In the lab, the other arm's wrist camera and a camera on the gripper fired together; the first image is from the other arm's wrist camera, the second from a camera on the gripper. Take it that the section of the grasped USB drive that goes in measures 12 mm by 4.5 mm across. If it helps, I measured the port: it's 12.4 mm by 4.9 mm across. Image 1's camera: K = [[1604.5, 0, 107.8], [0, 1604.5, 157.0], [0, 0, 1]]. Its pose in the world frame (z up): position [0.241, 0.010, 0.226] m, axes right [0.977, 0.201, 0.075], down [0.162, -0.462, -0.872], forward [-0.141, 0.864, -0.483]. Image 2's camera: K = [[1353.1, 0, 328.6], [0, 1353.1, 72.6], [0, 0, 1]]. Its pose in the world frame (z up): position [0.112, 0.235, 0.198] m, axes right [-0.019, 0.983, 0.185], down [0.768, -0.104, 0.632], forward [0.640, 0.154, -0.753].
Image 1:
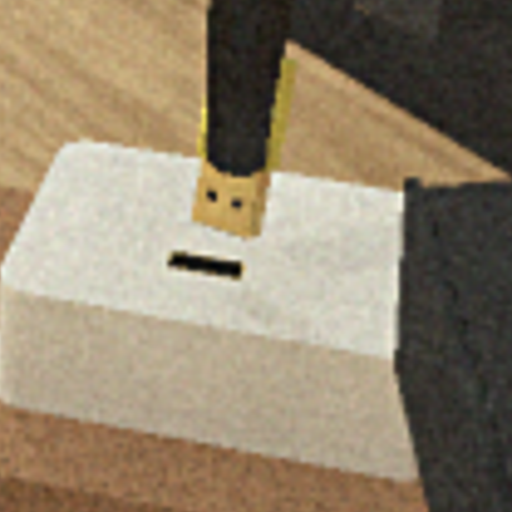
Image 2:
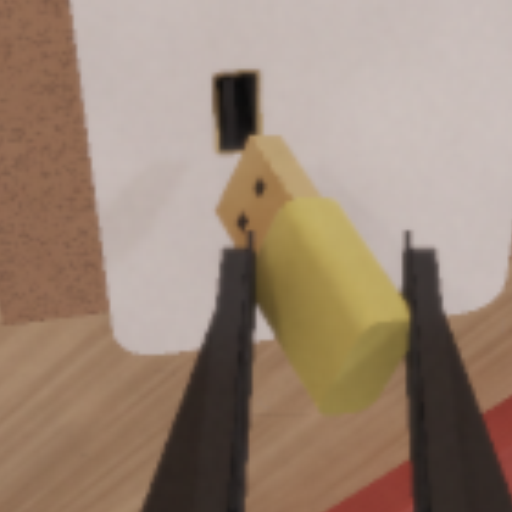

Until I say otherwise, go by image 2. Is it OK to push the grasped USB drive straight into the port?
Not yet. Tilt the grasped USB drive's tail end 15.4° to the left and 3.4° nearer to the camera, pivoting on its tip. Turn it 24.8° anticlockwise, as seen from its tail end. Move the grasped USB drive 2.5 mm nearer to the camera. Then slide it straight in.
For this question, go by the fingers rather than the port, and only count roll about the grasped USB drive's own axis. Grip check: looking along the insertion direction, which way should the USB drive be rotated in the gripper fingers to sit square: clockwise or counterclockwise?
Counterclockwise
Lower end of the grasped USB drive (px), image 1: x=225, y=228
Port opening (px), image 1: x=206, y=265
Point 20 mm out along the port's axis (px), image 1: x=218, y=166
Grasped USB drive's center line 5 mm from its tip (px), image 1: x=230, y=201
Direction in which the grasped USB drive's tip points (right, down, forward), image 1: [-0.15, 0.96, 0.23]
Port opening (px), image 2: x=237, y=113
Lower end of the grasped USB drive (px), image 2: x=247, y=173
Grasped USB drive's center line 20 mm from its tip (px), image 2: x=321, y=291
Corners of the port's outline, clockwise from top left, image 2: x=216, y=76, x=256, y=72, x=258, y=148, x=219, y=152
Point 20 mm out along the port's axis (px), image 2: x=261, y=230
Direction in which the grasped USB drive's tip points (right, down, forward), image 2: [-0.44, -0.60, 0.67]
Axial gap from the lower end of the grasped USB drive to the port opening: 8.1 mm
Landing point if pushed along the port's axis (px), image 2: x=238, y=128
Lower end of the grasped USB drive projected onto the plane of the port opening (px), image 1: x=220, y=267
